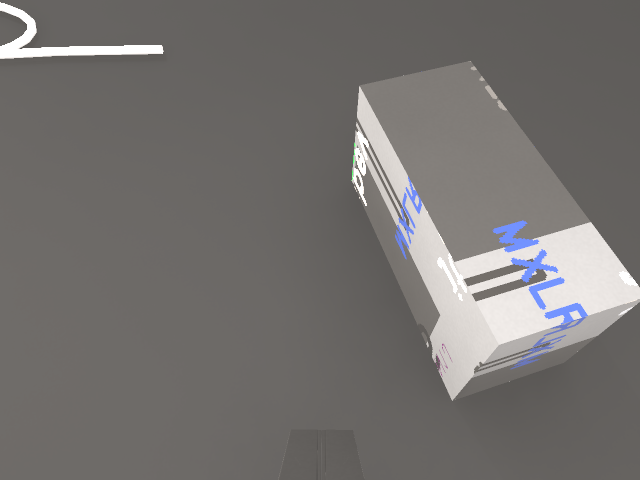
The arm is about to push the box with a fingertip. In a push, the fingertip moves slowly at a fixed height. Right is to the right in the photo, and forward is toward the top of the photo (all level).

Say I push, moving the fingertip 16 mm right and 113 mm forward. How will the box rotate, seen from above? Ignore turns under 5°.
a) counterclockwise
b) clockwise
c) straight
b
